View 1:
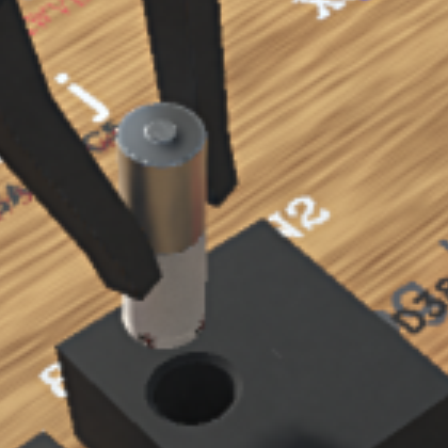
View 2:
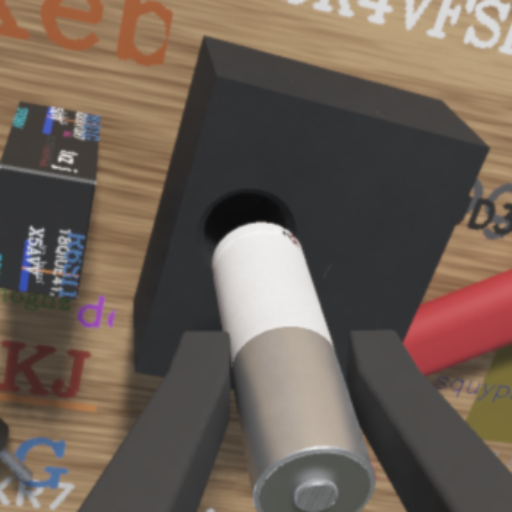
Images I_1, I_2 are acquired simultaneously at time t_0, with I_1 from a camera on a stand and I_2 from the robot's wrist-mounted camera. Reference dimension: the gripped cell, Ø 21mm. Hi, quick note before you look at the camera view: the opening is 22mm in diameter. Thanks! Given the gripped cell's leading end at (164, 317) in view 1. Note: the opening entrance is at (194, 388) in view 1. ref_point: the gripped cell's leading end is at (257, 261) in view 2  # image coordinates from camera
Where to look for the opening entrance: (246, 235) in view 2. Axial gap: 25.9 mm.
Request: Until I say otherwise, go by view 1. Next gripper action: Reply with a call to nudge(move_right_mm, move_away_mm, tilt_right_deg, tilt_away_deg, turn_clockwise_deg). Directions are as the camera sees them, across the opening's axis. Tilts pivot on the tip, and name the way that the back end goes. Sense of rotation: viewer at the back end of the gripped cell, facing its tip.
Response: nudge(4.6, -3.5, -5, 4, 0)
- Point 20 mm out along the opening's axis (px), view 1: (186, 339)
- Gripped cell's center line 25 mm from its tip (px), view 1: (163, 255)
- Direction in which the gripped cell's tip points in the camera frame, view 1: [-0.11, 0.63, 0.77]
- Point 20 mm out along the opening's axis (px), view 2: (256, 271)
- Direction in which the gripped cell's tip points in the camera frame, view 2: [-0.12, -0.61, 0.78]
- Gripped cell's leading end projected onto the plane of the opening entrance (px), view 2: (244, 215)
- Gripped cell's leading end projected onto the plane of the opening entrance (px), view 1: (175, 381)
